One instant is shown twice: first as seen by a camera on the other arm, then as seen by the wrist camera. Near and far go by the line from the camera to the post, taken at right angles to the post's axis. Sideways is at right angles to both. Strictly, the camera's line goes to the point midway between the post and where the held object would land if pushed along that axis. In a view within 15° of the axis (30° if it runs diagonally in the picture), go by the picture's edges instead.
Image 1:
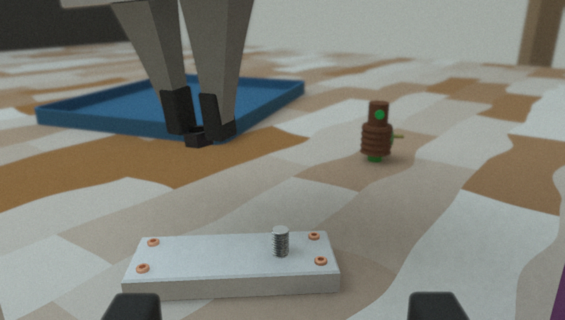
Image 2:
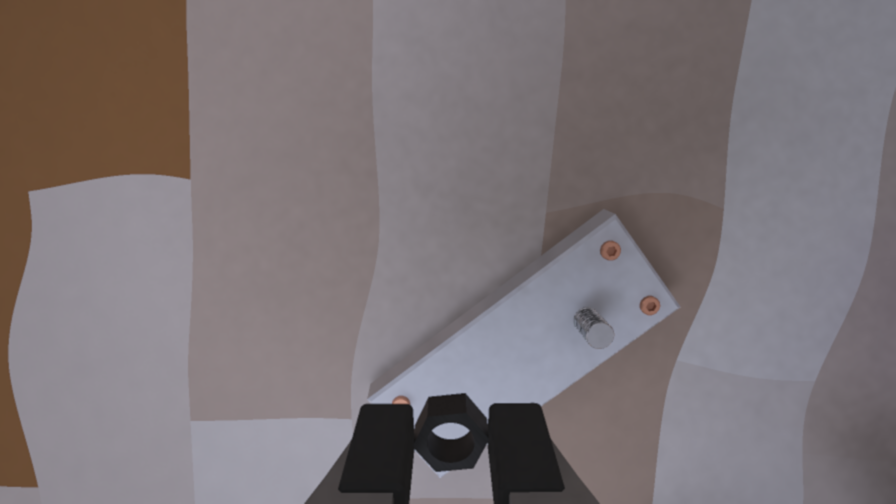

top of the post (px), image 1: [280, 229]
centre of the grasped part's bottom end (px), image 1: [200, 143]
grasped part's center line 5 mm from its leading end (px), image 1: [198, 129]
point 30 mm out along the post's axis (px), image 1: [280, 143]
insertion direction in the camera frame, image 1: [0.00, 0.94, 0.34]
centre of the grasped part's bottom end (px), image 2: [450, 420]
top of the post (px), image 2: [600, 336]
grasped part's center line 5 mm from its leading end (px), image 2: [450, 442]
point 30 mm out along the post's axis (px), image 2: [672, 418]
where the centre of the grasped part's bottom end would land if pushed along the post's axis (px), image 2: [444, 350]
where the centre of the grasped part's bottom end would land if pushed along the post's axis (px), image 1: [205, 208]
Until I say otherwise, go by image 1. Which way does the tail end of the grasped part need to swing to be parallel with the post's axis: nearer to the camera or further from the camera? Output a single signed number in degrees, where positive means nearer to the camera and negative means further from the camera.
-2
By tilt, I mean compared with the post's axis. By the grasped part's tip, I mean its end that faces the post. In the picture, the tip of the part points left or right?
right
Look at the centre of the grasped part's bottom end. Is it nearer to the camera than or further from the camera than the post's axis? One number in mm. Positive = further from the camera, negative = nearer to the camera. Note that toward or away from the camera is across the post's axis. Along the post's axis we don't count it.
18.7
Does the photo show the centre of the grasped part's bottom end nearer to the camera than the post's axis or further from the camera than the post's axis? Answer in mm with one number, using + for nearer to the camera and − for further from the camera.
-18.7
